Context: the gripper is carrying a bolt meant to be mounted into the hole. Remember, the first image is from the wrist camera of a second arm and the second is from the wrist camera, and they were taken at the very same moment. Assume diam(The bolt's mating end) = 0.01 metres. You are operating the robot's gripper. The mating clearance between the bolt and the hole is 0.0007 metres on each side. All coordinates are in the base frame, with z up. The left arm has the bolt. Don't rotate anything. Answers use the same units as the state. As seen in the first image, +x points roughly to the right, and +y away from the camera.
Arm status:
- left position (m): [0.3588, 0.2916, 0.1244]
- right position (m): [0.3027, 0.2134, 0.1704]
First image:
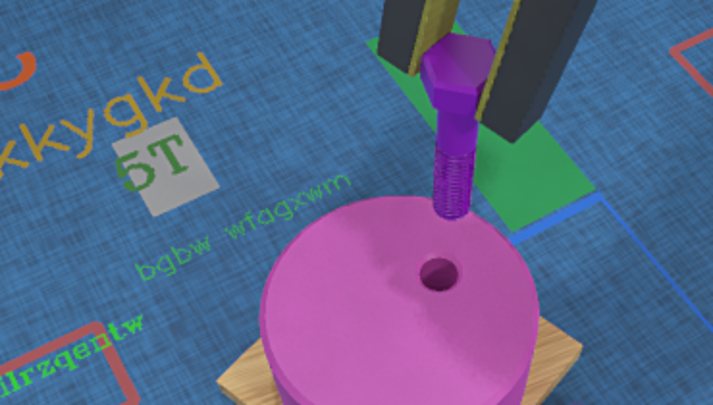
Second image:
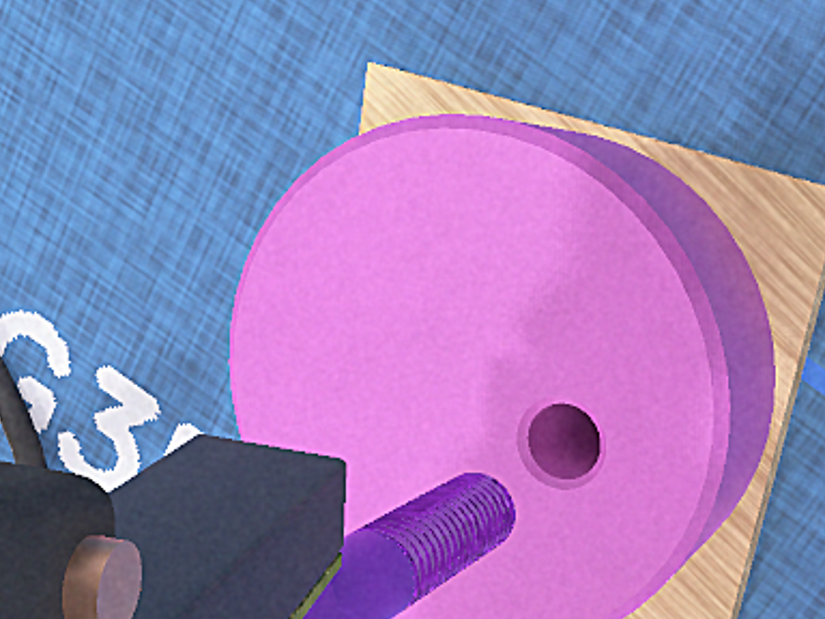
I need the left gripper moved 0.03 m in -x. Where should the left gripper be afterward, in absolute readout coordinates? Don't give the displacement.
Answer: [0.3288, 0.2916, 0.1244]
